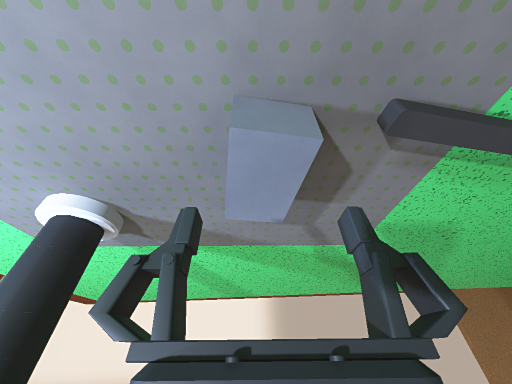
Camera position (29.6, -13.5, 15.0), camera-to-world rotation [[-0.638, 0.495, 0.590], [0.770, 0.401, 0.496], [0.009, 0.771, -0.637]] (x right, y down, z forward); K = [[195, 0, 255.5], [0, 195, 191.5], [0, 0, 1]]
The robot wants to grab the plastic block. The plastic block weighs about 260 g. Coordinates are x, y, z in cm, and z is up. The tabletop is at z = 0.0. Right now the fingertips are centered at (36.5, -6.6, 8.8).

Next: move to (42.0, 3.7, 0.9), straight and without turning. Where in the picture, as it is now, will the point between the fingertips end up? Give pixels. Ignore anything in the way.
(296, 208)

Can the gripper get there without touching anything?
No

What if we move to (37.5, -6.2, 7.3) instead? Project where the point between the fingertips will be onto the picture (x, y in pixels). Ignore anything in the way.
(263, 205)

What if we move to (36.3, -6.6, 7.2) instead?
(271, 192)

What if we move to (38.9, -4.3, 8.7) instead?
(271, 239)

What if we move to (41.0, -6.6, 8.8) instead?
(228, 241)

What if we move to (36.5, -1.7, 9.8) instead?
(324, 251)

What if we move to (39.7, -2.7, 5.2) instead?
(276, 211)

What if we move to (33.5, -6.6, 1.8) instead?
(293, 116)

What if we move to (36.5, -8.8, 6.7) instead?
(241, 172)
